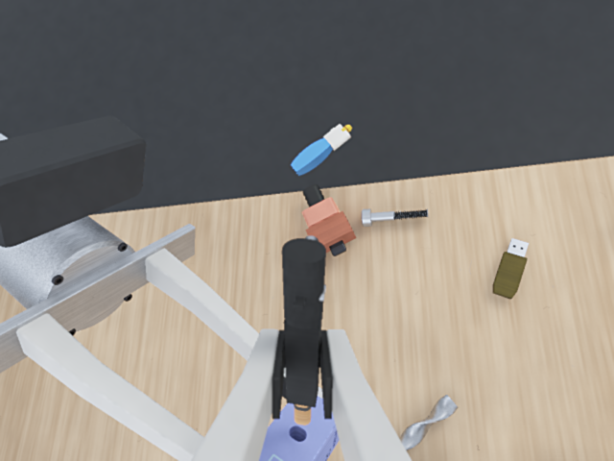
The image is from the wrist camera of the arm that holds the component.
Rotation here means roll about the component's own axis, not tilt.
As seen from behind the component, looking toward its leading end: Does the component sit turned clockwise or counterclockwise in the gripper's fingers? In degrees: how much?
Clockwise, 10 degrees
